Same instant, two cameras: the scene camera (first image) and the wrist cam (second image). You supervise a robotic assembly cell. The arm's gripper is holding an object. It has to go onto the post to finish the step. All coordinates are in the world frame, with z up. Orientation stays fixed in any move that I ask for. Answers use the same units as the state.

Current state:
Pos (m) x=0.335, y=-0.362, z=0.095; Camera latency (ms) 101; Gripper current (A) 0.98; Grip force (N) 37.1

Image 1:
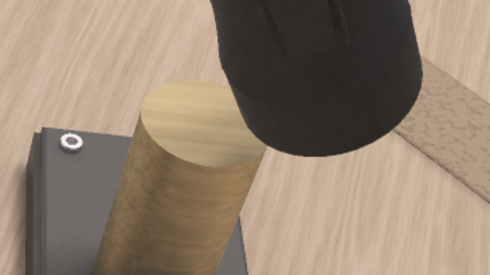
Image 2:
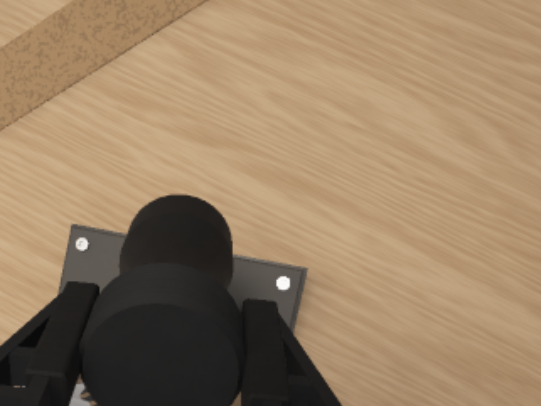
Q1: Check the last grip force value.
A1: 37.1 N
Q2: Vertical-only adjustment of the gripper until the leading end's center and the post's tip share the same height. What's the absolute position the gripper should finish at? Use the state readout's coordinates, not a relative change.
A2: x=0.335, y=-0.362, z=0.080
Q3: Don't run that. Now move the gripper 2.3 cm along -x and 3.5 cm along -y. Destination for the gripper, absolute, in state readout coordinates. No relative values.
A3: x=0.312, y=-0.397, z=0.095
